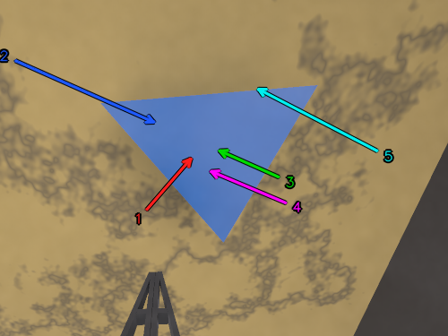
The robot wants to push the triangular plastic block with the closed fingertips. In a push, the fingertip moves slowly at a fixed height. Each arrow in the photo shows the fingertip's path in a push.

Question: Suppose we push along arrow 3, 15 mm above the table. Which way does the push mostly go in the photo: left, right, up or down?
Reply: left

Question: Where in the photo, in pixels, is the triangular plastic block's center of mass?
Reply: [206, 145]

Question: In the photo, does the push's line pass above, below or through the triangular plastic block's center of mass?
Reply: Through it

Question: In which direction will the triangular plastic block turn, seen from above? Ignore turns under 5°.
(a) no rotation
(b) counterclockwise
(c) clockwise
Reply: a
